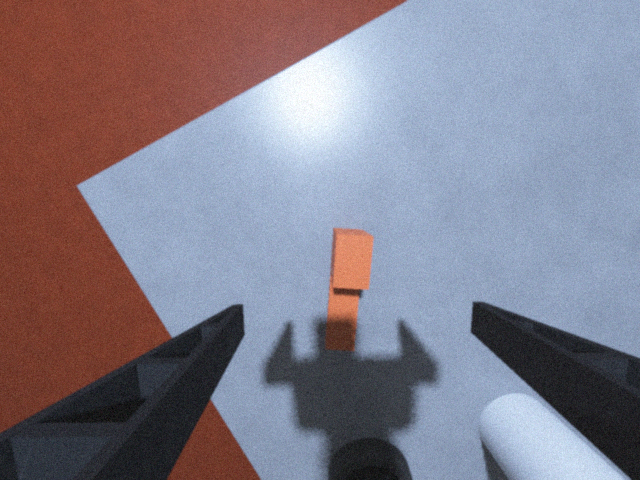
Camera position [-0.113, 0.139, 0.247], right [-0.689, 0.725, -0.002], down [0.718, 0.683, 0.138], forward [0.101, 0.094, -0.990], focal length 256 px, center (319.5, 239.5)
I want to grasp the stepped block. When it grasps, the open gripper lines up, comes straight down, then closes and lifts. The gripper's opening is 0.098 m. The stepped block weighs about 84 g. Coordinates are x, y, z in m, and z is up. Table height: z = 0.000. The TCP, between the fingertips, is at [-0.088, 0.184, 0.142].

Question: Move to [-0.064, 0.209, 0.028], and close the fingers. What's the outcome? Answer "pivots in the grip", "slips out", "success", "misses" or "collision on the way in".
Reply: misses
